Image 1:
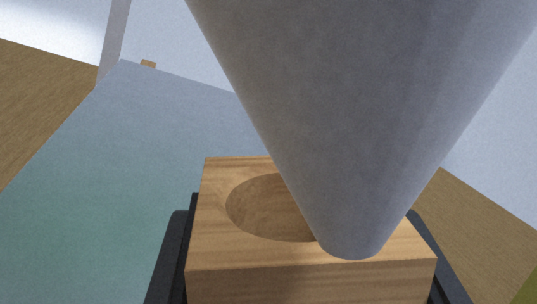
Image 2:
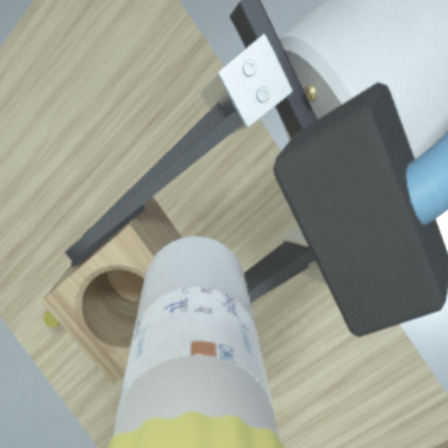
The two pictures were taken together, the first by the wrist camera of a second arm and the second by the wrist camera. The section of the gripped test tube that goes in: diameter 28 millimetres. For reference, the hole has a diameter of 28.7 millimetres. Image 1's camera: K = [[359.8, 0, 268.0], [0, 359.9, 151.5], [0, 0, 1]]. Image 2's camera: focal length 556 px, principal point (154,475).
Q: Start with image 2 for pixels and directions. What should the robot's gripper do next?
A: Tilt the gripped test tube's back end 3.3° left and 2.3° towards the camera, pivoting on its tip. Move the gripped test tube 18 mm left and 29 mm away from the camera. Then slide it straight in.
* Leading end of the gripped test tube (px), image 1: (349,238)
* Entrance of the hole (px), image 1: (293,193)
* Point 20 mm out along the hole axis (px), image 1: (296,101)
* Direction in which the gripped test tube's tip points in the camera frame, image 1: [0.06, 0.92, 0.40]
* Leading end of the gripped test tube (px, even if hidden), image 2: (193,260)
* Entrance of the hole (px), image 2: (119,312)
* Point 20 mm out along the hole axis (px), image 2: (110,332)
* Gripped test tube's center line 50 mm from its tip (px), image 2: (194,326)
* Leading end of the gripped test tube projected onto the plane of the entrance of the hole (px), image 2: (195,250)
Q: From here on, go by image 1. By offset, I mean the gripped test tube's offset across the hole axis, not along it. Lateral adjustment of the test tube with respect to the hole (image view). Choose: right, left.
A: Left
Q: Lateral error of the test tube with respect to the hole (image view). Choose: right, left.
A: Right
